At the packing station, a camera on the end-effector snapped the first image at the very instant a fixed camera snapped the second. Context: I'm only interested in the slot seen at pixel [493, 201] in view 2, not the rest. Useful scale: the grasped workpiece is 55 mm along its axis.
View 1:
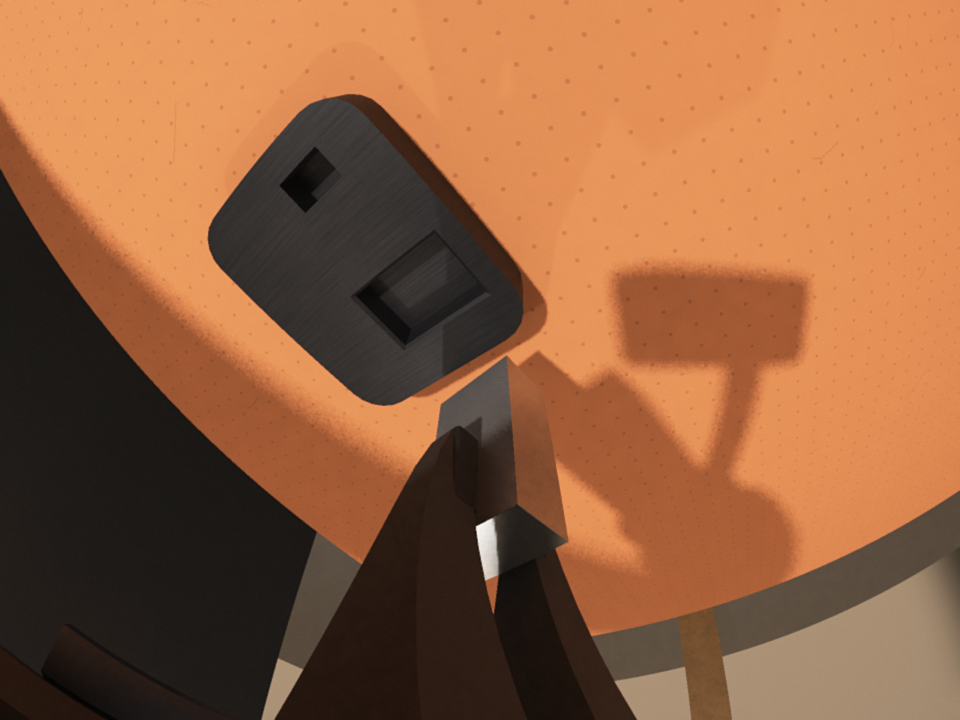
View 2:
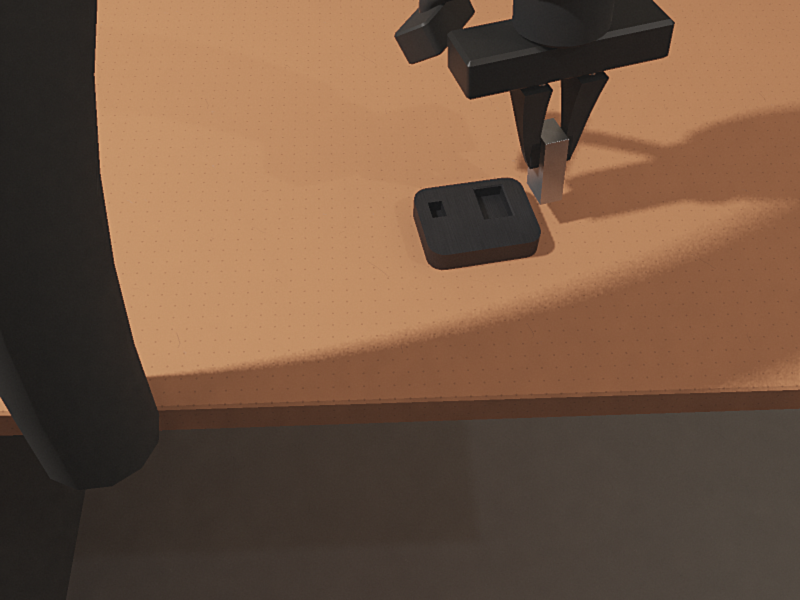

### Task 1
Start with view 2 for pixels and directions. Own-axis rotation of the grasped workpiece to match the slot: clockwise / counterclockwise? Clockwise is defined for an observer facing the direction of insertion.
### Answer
clockwise
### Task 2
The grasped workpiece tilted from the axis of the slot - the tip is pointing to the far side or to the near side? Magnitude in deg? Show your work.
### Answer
If it were straight, the grasped workpiece would be seen about 45° from end-on
It's seen about 50° from end-on
Its tail end leans 50 - 45 = 5° to the far side, so its tip points to the near side
Answer: near side, 5°
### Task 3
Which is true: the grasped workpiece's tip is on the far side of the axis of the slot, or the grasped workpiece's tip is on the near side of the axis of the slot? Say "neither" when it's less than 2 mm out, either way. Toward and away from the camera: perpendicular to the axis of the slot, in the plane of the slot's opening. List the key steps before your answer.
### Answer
View 2: tip at (544, 191), slot at (493, 201)
View 1: tip at (491, 398), slot at (417, 295)
Let g be the gap along the axis, d the offset away from view 2's camera, and s the offset to the right in view 2
s ≈ 35.0 mm
In view 2 it looks 12.9 mm out along the axis: 0.7 g + 0.72 d - 0.03 s = 12.9
In view 1 it looks 21.0 mm out along the axis: 0.51 g - 0.49 d + 0.7 s = 21.0
Solving: g = 6.1 mm, d = 13.5 mm
Answer: far side
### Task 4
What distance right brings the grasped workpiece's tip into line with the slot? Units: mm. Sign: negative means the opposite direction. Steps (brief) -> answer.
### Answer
Tip at (544, 191), slot at (493, 201)
Gap along the axis ≈ 6.0 mm
Pushed straight in, it lands at (542, 197)
Its miss has a component of 47.4 px right
Scale that way ≈ 1.36 px/mm
Offset = 47.4 / 1.36 = 34.9 mm
Answer: -34.9
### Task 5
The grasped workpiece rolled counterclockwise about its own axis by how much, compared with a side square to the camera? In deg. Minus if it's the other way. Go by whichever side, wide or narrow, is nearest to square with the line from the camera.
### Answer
26
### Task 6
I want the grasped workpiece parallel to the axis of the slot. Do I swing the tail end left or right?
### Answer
right
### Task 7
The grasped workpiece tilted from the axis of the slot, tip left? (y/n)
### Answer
no
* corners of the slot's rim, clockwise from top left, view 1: (354, 297), (434, 234), (485, 293), (404, 347)
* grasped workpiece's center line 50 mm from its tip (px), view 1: (493, 532)
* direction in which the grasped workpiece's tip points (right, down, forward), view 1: [0.02, -0.50, 0.87]
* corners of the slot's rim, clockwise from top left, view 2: (474, 188), (501, 184), (513, 214), (485, 218)
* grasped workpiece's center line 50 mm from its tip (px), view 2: (549, 136)
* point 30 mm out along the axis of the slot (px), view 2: (498, 172)
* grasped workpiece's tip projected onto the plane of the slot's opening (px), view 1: (492, 385)
